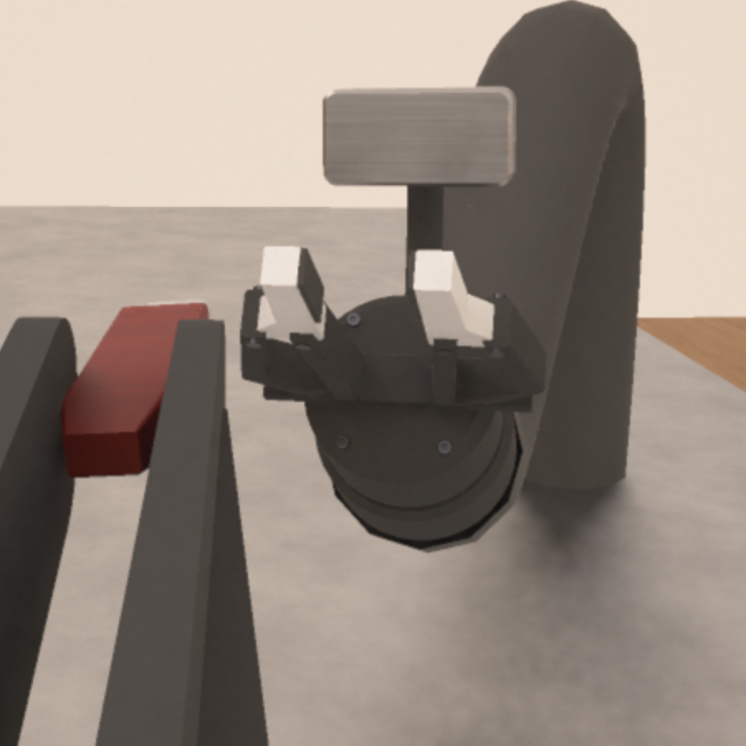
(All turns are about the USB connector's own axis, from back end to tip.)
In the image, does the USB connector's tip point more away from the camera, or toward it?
Away
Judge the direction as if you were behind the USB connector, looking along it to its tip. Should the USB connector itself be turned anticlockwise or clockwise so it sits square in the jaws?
Clockwise
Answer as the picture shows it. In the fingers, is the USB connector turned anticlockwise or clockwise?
Anticlockwise
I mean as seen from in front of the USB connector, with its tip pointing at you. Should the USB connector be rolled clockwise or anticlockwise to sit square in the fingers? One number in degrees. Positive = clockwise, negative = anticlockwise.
-6.0
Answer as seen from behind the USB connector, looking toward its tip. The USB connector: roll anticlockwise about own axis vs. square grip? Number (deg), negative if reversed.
+6.0
